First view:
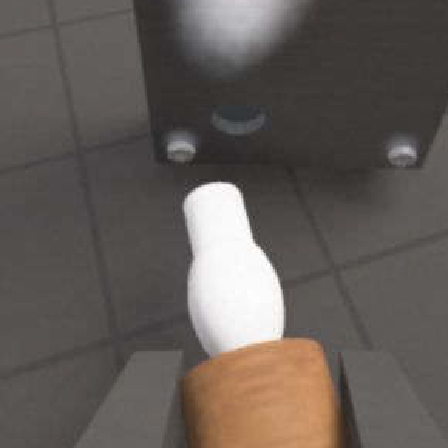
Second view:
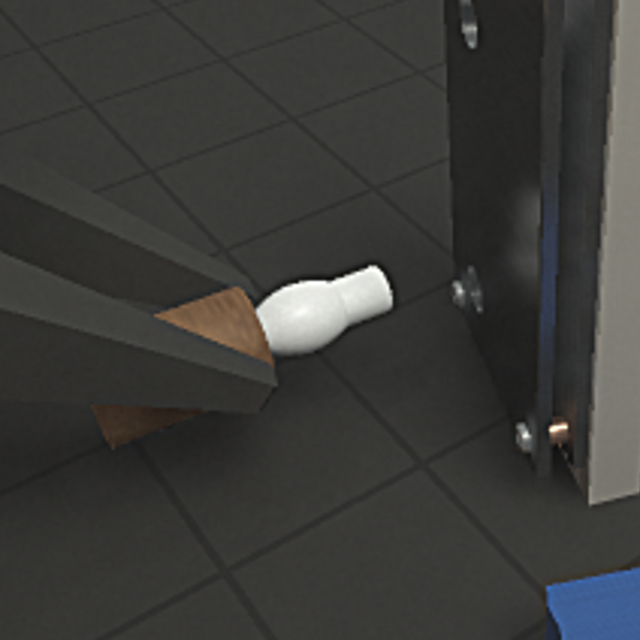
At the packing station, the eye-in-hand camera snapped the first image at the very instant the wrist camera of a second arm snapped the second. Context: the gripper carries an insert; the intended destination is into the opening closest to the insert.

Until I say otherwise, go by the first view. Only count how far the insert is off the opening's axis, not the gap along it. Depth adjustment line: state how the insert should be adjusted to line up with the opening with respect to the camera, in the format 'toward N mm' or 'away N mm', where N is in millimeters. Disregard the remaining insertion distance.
away 2 mm
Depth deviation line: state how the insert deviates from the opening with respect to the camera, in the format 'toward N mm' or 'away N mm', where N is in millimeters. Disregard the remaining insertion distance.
toward 2 mm
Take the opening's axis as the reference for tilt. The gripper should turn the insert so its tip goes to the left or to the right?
So the tip goes to the right.
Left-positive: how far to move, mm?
-4 mm
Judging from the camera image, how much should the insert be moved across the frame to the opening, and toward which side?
4 mm toward the right
